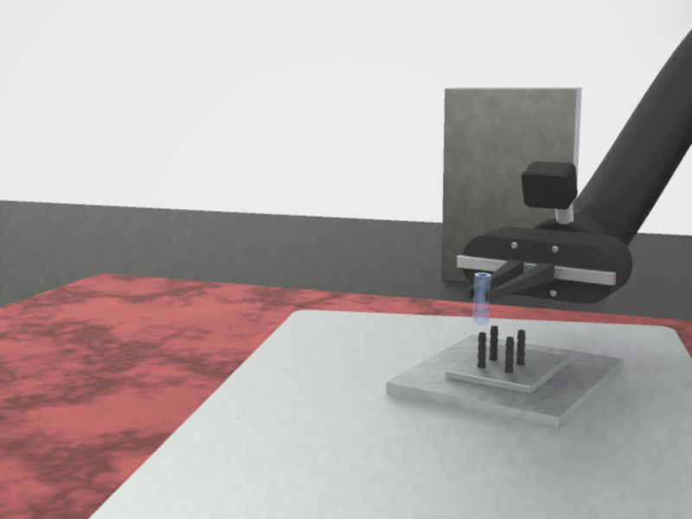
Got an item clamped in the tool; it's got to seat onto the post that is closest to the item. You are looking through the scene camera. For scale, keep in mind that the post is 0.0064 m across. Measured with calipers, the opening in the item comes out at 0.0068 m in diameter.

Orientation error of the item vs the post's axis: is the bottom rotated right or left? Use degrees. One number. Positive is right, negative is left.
-1
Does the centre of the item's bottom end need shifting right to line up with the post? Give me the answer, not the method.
yes
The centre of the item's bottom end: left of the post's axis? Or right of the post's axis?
left
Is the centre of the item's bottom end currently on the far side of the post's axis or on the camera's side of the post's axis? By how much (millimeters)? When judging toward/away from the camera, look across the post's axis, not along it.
Can't tell exactly from this view: somewhere between 15 mm to the camera's side and 3 mm to the camera's side. A closer look or another angle would help.
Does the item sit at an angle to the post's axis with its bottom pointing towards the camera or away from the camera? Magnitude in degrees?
2° away
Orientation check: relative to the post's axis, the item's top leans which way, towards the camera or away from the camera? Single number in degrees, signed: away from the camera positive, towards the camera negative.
-2
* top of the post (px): (482, 333)
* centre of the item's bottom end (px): (480, 322)
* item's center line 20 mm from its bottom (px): (481, 295)
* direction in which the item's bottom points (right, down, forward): [-0.01, 0.97, 0.24]
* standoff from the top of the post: 10 mm
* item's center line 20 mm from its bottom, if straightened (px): (481, 295)
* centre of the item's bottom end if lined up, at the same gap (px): (482, 320)
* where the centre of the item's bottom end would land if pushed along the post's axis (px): (480, 335)
